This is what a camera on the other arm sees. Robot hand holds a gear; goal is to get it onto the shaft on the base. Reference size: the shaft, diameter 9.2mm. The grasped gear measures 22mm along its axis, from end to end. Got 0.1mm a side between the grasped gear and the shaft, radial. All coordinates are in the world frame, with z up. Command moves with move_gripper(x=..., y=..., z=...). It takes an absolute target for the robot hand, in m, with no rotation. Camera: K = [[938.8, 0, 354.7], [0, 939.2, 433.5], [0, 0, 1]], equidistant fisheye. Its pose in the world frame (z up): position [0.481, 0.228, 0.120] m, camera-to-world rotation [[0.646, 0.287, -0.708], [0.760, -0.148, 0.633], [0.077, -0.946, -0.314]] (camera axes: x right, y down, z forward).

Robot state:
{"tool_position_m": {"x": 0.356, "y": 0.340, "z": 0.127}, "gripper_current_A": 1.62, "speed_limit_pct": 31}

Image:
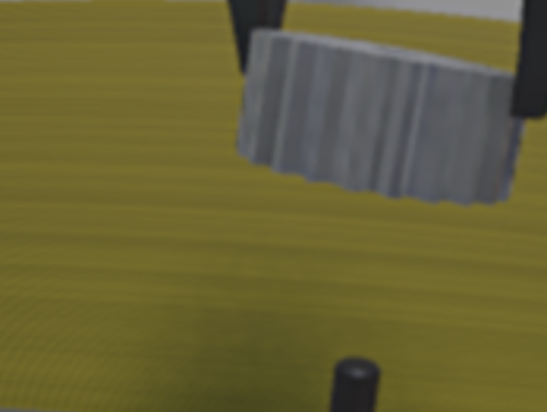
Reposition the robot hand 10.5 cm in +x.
move_gripper(x=0.461, y=0.340, z=0.127)
